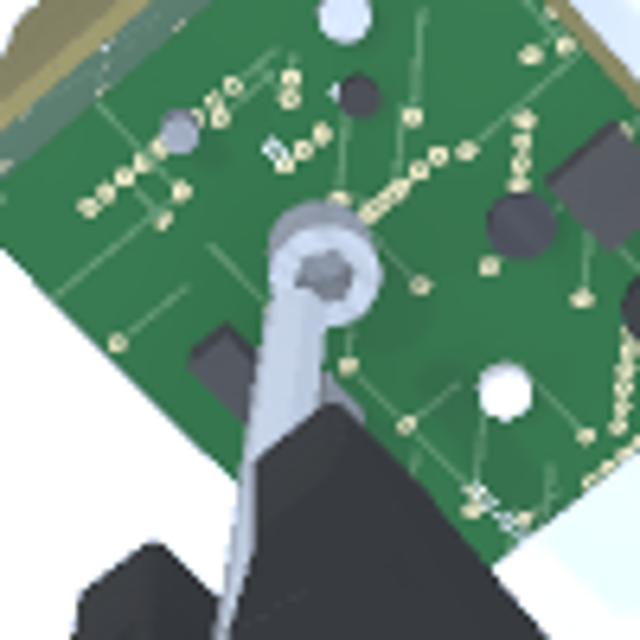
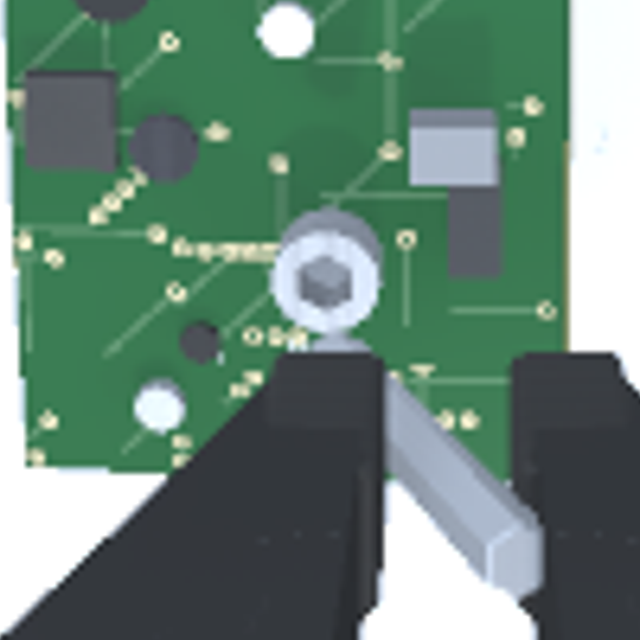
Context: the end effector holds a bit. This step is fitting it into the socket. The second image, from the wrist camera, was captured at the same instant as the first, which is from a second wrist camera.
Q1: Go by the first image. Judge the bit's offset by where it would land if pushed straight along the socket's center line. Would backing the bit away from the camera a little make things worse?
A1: No
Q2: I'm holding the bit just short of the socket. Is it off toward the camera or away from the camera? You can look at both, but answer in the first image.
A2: It's off toward the camera.
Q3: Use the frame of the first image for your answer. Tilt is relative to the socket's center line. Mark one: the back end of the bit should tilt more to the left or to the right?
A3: right
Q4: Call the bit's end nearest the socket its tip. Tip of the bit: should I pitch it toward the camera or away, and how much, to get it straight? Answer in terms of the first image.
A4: Away, 15°
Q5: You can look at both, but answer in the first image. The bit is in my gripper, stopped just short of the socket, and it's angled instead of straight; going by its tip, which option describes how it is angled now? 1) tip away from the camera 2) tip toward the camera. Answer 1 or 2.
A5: 2
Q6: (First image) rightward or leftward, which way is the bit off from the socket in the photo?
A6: leftward
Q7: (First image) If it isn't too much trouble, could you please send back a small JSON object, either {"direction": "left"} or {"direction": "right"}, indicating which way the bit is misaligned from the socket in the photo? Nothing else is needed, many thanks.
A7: {"direction": "left"}
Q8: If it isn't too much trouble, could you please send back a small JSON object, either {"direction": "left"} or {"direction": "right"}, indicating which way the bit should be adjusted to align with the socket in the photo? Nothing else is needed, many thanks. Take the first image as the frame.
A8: {"direction": "right"}
